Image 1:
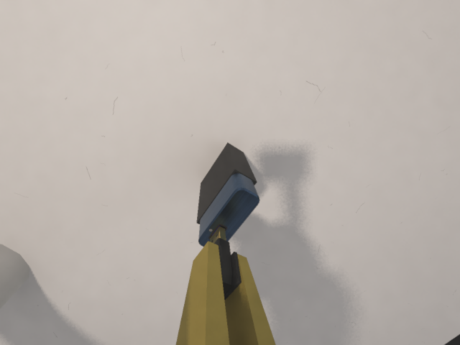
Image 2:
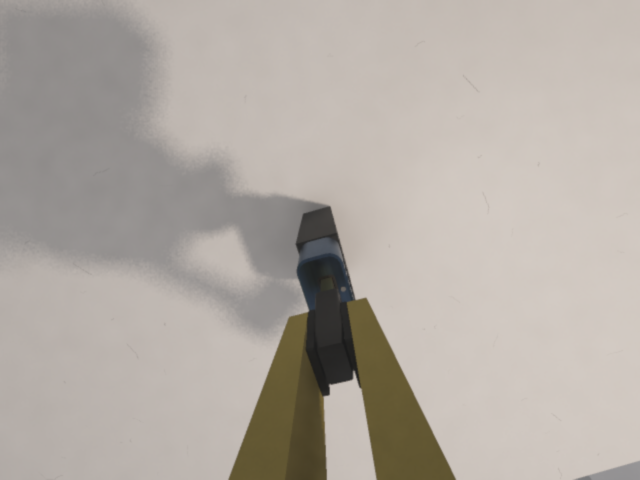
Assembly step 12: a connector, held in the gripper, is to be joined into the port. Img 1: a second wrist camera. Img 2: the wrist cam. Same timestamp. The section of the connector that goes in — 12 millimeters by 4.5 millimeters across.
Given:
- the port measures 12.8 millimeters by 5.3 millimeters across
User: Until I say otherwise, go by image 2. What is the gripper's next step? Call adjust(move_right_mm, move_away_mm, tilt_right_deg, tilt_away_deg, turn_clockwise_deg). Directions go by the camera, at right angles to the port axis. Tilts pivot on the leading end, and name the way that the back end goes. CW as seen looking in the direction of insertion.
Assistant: adjust(-0.1, 0.4, 0, 0, 0)
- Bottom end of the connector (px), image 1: (217, 233)
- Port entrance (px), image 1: (217, 233)
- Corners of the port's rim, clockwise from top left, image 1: (219, 224), (226, 228), (216, 241), (209, 238)
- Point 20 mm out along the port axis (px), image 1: (218, 257)
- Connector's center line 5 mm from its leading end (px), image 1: (217, 239)
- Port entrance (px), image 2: (329, 292)
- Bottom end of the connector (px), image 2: (330, 291)
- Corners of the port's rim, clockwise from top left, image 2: (319, 279), (332, 276), (340, 304), (327, 307)
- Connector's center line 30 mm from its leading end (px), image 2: (333, 339)
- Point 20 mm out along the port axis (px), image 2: (332, 321)
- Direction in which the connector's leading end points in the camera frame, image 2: [0.00, -0.30, 0.95]
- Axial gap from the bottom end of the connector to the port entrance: 0.2 mm
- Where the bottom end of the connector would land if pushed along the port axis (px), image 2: (330, 291)
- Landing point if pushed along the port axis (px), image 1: (217, 233)
